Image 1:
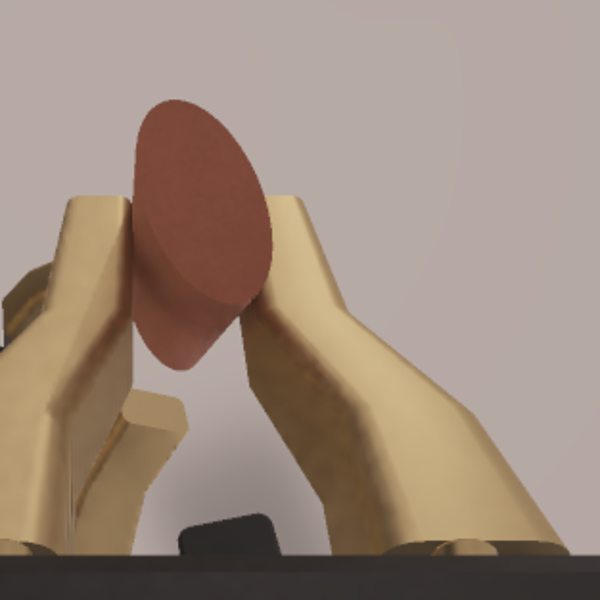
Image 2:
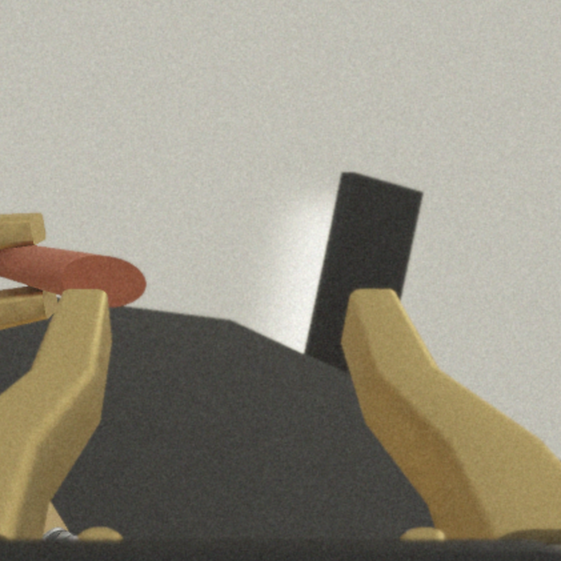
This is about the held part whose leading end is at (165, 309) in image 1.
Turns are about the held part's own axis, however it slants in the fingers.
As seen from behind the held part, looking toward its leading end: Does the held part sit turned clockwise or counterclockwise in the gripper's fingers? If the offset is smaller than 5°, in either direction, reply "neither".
Counterclockwise
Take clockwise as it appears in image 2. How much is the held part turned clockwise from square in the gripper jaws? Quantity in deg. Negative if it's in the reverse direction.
20
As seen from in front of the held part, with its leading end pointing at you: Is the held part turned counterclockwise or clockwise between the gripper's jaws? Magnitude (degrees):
20° clockwise
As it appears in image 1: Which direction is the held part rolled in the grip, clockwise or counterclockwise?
Counterclockwise
